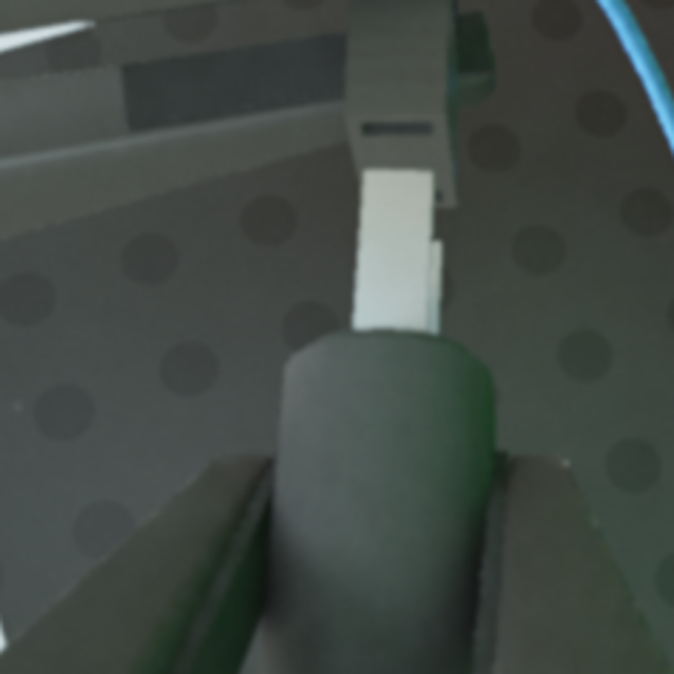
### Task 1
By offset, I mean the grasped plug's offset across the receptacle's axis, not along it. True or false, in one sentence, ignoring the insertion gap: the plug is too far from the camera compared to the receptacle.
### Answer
False, it is not too far from the camera.
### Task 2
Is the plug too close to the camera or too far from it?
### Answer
Too close
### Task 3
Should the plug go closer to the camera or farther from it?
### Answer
Farther
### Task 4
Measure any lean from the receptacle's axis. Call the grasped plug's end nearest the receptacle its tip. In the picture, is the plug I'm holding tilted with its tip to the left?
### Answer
No
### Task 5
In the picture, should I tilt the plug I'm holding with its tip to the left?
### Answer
Yes
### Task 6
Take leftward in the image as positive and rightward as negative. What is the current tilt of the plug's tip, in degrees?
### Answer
-2°
